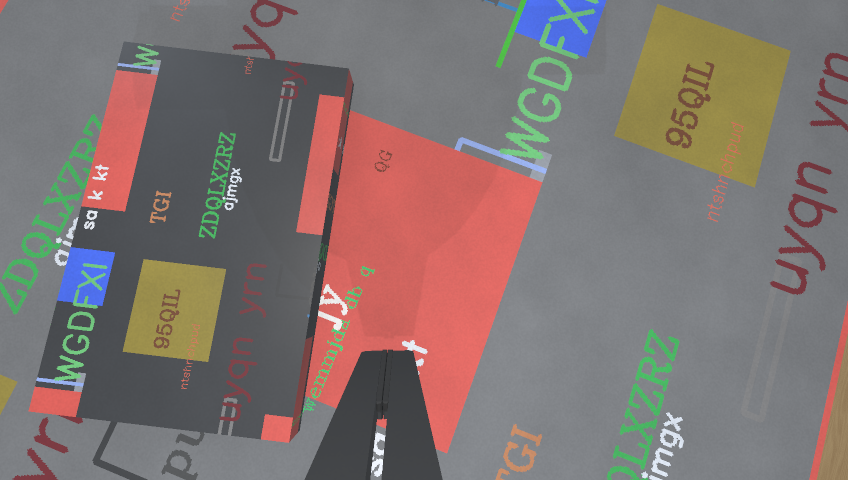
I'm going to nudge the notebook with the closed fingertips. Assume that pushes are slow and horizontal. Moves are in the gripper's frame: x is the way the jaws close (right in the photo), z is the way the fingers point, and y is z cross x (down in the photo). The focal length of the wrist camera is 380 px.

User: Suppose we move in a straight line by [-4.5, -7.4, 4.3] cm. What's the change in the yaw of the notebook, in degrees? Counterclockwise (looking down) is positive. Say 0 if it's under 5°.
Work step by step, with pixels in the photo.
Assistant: The push goes from [388, 356] to [263, 116].
In the photo, it goes mostly up.
The center of mass is at [209, 230].
The push's line passes right of the center of mass.
Pushing up, right of the center of mass, turns it counterclockwise.
Answer: 23

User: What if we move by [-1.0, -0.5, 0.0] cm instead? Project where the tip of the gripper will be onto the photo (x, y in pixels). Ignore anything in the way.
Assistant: [355, 344]

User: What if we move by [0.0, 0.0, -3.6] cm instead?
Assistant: [378, 454]

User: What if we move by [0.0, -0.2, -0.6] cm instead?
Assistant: [386, 363]
